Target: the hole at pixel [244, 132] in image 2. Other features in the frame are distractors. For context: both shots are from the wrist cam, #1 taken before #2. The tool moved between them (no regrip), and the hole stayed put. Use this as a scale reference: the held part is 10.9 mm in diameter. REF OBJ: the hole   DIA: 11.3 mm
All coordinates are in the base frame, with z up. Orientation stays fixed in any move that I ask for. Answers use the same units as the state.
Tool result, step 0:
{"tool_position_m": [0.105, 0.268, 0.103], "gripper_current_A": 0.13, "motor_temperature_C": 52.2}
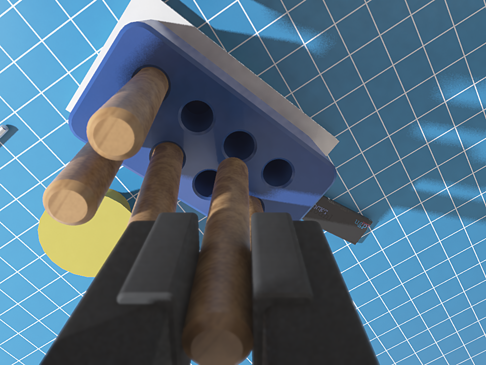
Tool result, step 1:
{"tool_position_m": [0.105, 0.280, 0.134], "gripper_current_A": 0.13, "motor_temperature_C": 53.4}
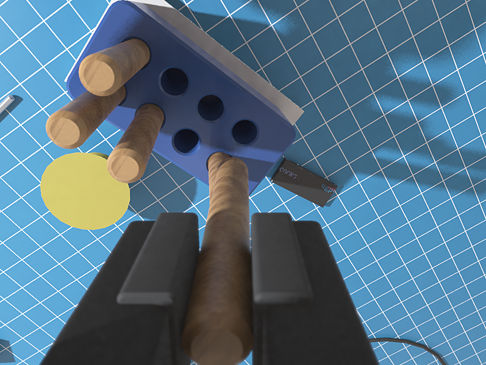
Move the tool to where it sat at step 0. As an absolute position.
[0.105, 0.268, 0.103]

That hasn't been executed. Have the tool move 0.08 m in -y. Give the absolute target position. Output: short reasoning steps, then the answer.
Now at [0.105, 0.280, 0.134]
Move by [0.000, -0.080, 0.000]
x: 0.105 + 0.000 = 0.105
y: 0.280 - 0.080 = 0.200
z: 0.134 + 0.000 = 0.134
Answer: [0.105, 0.200, 0.134]
